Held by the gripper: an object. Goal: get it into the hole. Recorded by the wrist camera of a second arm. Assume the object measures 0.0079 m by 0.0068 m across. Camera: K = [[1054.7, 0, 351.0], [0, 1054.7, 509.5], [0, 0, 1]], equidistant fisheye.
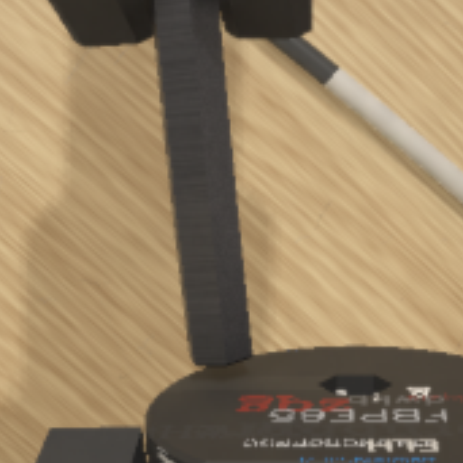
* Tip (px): (221, 359)
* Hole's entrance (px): (355, 384)
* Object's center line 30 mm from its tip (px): (193, 97)
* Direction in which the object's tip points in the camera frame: [0.07, 0.91, 0.41]
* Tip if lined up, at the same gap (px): (355, 366)
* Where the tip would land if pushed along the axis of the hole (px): (222, 376)
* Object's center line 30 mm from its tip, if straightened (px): (212, 96)
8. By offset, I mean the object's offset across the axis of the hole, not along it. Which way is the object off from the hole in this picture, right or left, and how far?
Left, 15.1 mm
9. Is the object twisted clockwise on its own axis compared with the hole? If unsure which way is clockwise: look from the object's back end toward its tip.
Yes
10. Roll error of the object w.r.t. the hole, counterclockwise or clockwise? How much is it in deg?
Clockwise, 14°
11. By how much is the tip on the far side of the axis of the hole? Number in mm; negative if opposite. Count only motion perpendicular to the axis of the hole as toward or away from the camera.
4.3
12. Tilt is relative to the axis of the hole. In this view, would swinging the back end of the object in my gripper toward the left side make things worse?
Yes
